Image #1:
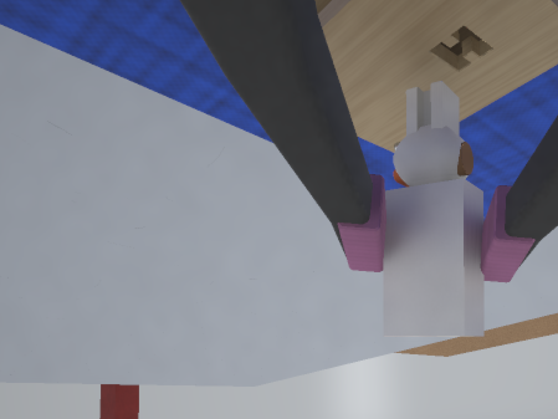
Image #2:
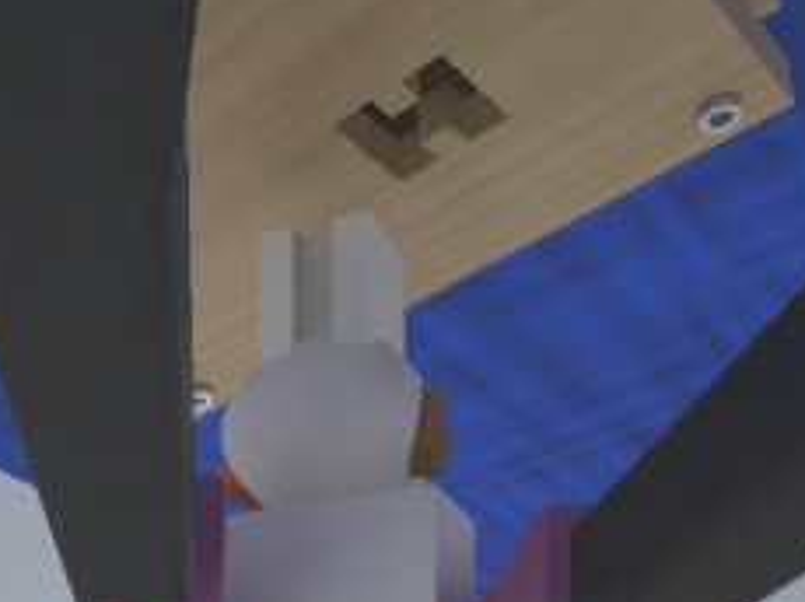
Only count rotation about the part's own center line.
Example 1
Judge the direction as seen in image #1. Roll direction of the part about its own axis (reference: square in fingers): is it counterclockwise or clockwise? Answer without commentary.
counterclockwise
